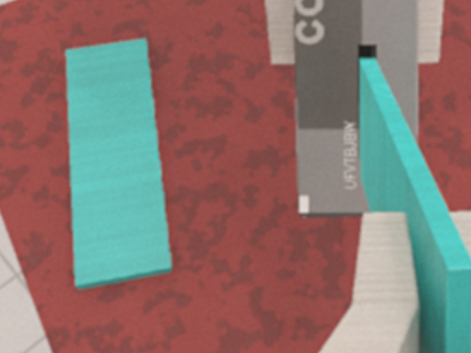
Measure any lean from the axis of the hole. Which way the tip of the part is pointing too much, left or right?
It points too much to the left.
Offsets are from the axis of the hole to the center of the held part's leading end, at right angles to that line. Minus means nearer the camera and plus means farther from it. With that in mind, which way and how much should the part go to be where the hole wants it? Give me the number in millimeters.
+1 mm
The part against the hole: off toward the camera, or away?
toward the camera
